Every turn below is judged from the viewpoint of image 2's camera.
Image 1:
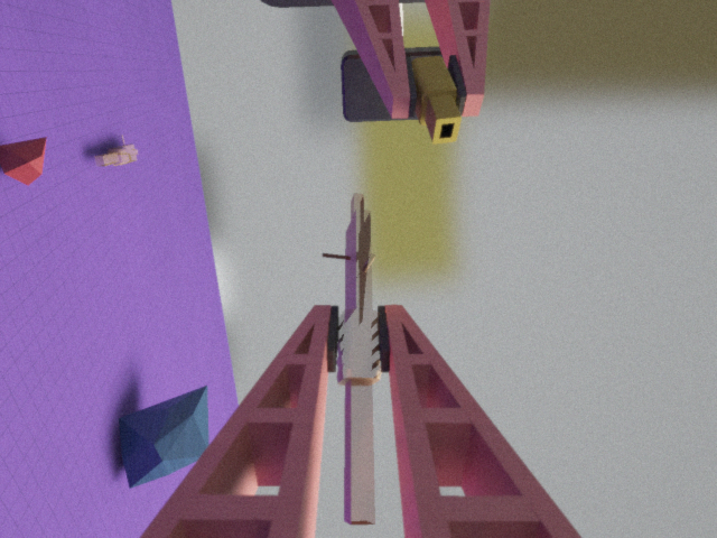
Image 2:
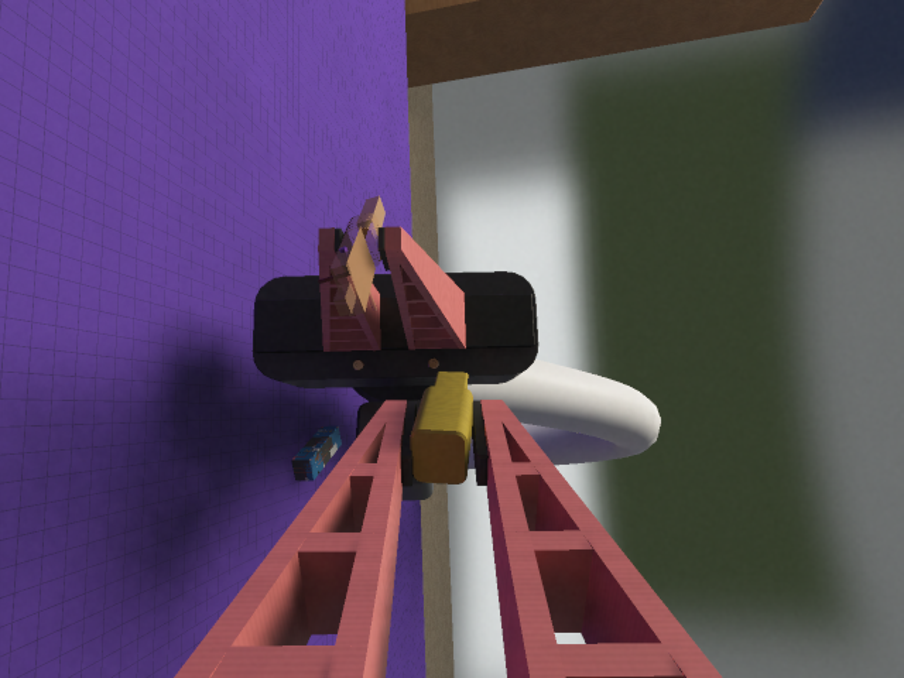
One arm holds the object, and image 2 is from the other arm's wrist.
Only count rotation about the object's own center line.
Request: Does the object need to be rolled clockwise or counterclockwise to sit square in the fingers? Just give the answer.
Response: Clockwise
